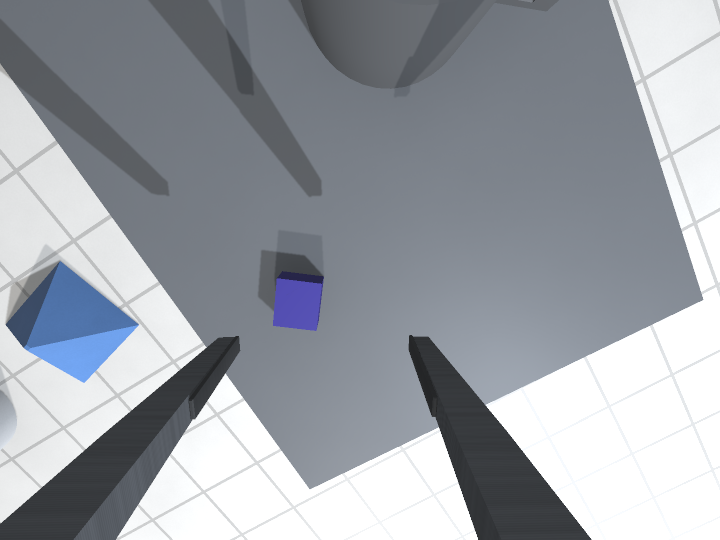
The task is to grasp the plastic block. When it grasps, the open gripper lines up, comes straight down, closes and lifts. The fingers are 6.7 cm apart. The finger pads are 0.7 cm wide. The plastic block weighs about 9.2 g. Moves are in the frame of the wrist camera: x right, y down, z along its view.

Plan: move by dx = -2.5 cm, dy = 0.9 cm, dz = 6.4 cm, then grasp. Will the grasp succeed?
No
